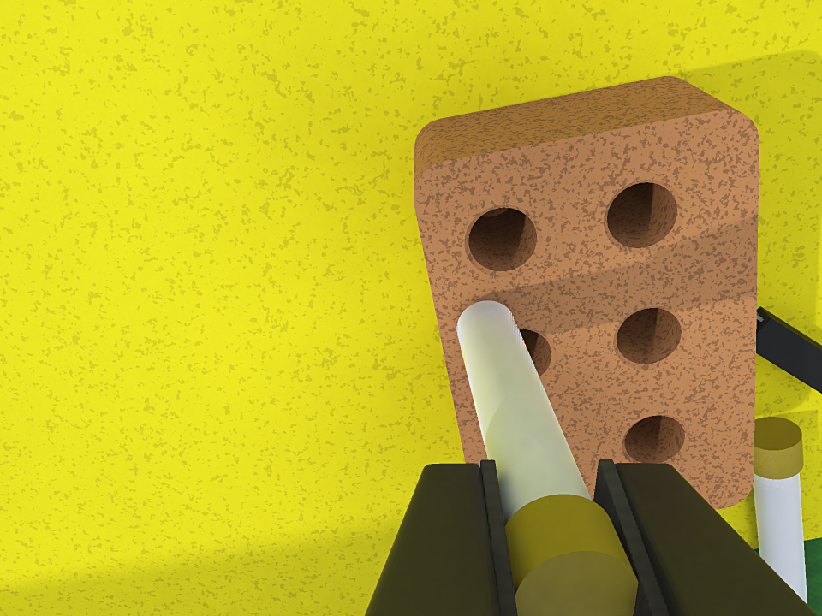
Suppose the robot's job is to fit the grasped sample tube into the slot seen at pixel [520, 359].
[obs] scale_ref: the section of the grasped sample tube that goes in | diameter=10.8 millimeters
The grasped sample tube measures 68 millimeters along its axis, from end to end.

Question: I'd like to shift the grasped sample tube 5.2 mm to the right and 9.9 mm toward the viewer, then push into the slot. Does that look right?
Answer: Not yet. That move goes the wrong way. Swing the grasped sample tube's rear end 4° to the left and 3° away from the viewer, pivoting on its tip. Move the grasped sample tube 5.2 mm to the right and 9.9 mm away from the viewer. Then slide it straight in.
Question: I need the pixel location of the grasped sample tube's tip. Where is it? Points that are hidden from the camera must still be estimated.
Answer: [485, 325]
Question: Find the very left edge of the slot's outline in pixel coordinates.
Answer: [489, 365]
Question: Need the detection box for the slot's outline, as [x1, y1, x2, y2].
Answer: [488, 331, 552, 385]
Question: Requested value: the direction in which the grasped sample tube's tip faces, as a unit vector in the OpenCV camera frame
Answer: [-0.05, -0.40, 0.92]
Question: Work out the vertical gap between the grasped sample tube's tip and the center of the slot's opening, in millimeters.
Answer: 2.0 mm
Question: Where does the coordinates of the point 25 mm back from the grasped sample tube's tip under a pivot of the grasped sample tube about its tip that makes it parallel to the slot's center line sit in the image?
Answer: [498, 400]
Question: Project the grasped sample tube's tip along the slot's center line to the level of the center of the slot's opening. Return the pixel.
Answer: [484, 320]
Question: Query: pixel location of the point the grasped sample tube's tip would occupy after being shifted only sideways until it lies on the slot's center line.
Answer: [521, 364]
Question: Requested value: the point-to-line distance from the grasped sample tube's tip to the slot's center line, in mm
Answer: 11.2 mm
